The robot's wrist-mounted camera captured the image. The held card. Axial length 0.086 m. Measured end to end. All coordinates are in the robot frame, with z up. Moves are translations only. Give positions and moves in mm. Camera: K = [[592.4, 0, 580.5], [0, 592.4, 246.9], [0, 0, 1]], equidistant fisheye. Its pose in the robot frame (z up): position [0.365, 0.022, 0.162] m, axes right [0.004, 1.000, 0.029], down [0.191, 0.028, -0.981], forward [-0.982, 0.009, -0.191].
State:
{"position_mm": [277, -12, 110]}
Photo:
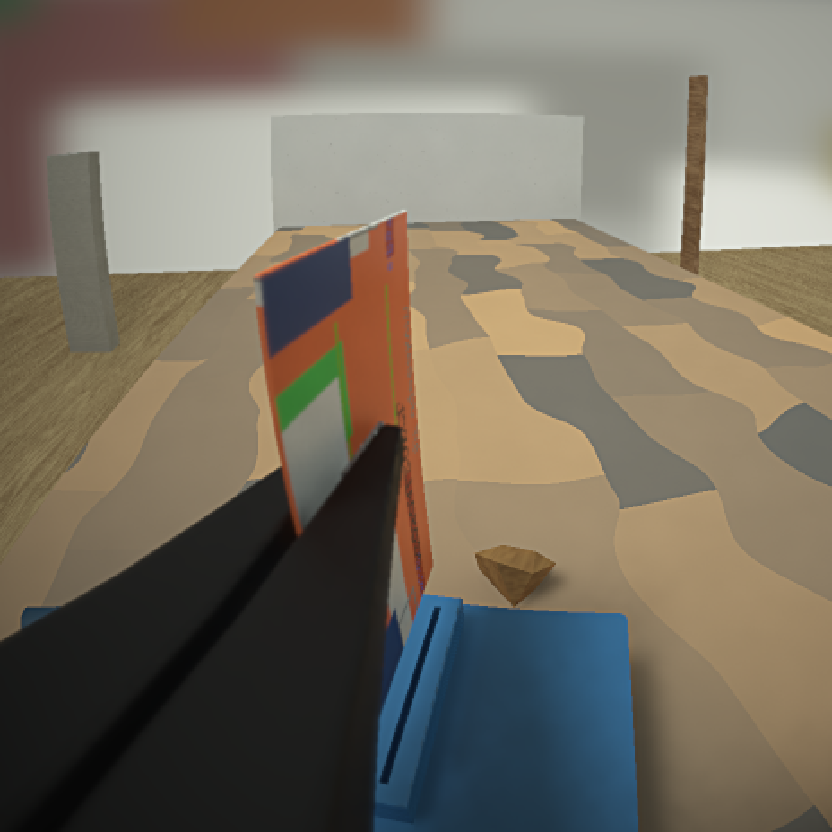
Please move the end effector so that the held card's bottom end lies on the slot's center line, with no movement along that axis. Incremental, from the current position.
[0, 0, 0]
